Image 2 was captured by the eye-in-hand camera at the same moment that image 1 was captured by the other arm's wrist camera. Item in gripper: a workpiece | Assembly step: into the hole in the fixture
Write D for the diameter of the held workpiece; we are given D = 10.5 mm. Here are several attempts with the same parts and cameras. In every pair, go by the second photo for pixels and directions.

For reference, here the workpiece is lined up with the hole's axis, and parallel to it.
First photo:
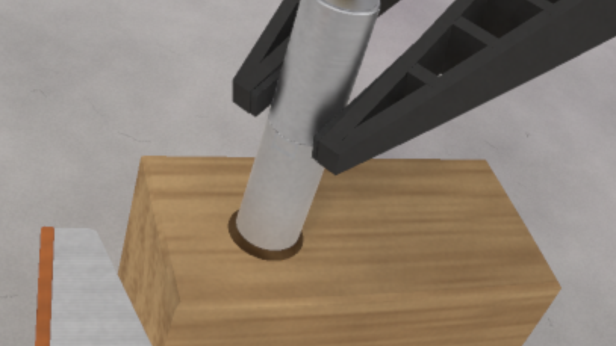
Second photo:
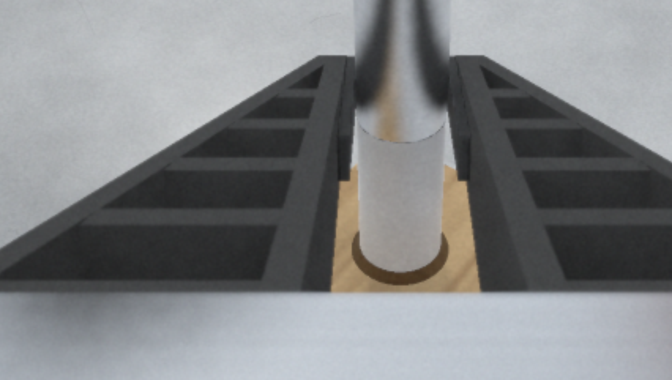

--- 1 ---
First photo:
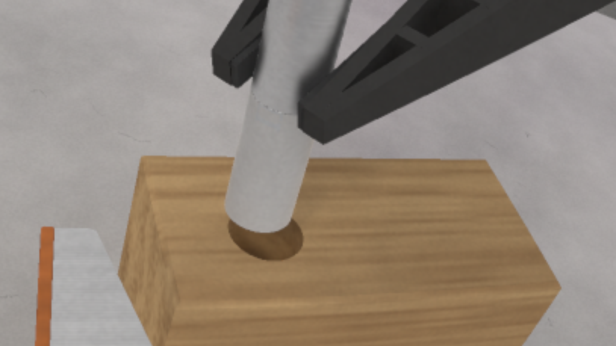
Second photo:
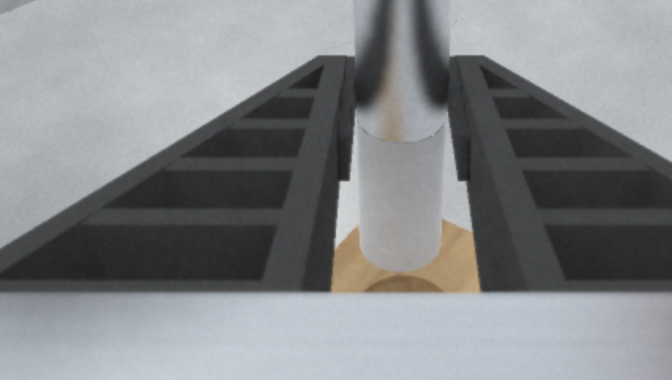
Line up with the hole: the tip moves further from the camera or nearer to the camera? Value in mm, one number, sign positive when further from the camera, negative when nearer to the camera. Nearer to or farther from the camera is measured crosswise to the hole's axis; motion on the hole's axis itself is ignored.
-5.0
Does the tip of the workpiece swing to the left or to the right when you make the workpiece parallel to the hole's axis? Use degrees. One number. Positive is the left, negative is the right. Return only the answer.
-3
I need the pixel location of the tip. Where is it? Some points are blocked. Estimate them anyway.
(400, 243)
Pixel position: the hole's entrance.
(402, 312)
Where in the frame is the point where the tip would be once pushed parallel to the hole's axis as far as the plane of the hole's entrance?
(402, 282)
